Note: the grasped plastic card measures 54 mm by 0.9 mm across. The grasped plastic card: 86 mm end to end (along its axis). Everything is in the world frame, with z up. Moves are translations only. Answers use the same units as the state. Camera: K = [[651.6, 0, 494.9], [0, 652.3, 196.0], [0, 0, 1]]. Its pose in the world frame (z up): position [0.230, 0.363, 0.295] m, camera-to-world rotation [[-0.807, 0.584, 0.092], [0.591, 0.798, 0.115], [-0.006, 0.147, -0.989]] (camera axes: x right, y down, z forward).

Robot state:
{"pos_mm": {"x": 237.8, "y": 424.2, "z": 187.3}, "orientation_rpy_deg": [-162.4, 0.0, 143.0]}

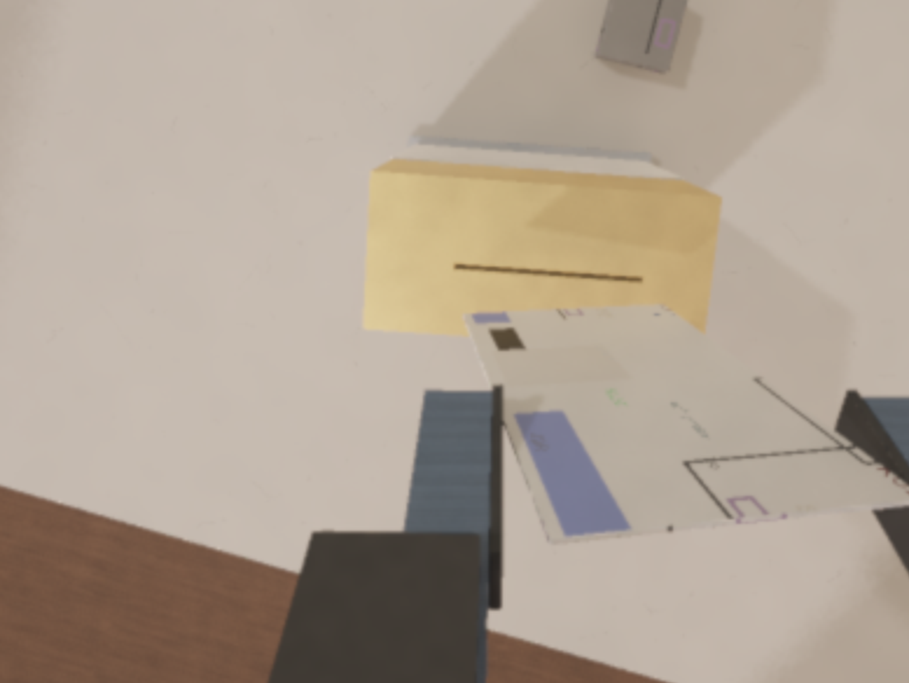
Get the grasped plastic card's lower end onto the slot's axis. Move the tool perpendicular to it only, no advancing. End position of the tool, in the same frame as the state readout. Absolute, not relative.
{"x": 237.4, "y": 418.7, "z": 187.3}
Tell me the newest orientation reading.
[-162.4, 0.0, 143.0]
